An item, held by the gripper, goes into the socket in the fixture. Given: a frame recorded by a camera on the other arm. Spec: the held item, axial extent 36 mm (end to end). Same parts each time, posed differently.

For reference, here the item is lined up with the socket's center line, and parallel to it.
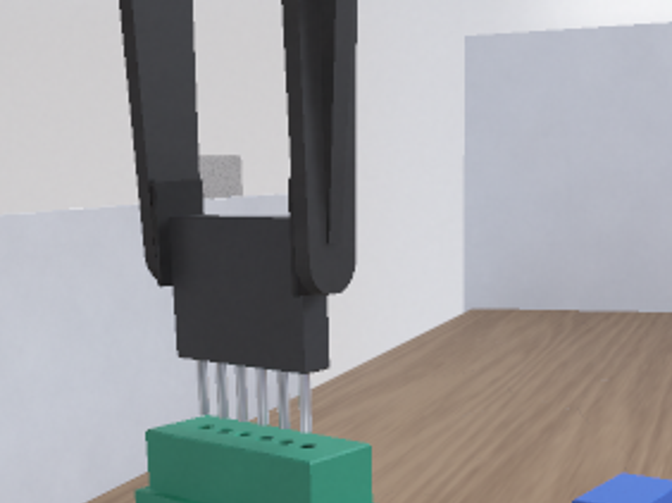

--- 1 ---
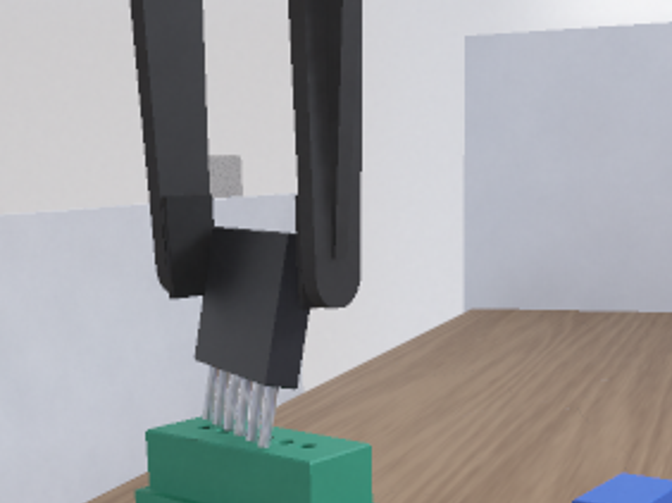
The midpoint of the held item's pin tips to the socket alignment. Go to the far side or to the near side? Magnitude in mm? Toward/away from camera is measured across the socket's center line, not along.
Near side, 2 mm

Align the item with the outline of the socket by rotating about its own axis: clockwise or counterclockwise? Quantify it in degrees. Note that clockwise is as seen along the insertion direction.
Counterclockwise, 21 deg

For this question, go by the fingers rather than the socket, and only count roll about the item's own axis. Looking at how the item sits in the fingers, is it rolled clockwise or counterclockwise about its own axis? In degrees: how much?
Clockwise, 20 deg

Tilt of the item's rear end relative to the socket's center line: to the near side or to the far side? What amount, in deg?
Far side, 5 deg

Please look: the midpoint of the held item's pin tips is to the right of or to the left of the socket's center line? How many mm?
Left, 4 mm

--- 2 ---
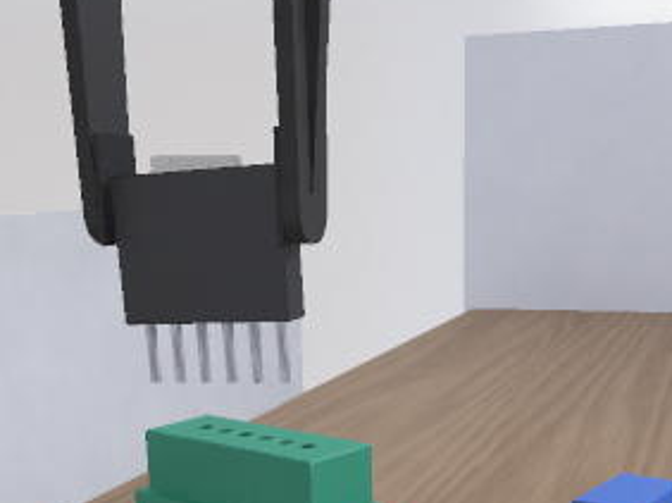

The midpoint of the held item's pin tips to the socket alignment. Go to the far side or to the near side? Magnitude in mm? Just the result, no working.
Far side, 2 mm

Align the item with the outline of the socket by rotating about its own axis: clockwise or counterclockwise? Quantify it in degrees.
Clockwise, 19 deg

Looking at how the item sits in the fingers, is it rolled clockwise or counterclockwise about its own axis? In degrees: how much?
0 deg

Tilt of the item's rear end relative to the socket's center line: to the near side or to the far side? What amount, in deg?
Far side, 2 deg

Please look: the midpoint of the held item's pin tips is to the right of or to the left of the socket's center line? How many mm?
Left, 6 mm

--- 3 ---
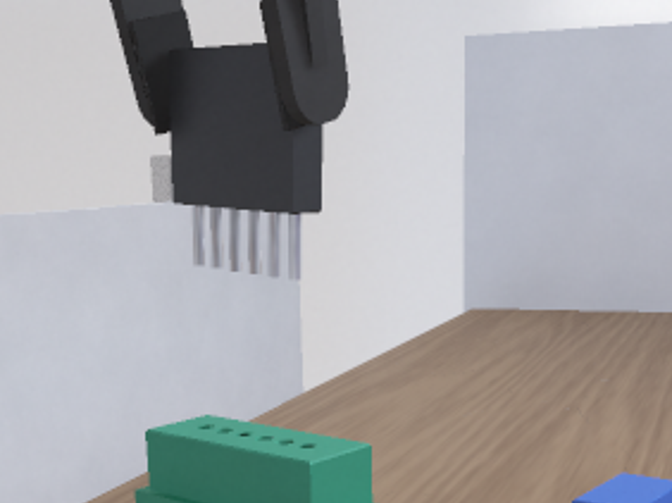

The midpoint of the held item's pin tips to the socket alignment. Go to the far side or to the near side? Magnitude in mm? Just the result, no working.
Far side, 2 mm

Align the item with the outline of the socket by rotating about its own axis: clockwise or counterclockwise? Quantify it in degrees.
Counterclockwise, 5 deg

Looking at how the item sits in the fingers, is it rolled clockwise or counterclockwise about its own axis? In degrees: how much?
0 deg

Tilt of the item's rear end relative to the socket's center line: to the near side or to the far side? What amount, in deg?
Near side, 2 deg

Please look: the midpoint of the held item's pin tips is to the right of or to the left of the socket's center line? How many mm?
0 mm

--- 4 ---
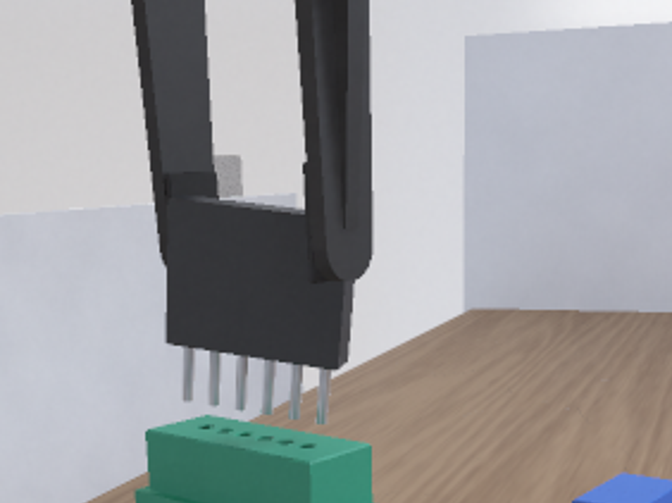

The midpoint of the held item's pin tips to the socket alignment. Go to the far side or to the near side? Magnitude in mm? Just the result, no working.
0 mm

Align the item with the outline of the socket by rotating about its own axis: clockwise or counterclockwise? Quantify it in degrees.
Clockwise, 24 deg

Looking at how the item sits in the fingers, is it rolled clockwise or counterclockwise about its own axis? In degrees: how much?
Counterclockwise, 24 deg

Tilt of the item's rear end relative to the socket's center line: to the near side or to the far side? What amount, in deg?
Near side, 7 deg

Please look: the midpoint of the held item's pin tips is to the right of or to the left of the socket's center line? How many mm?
0 mm
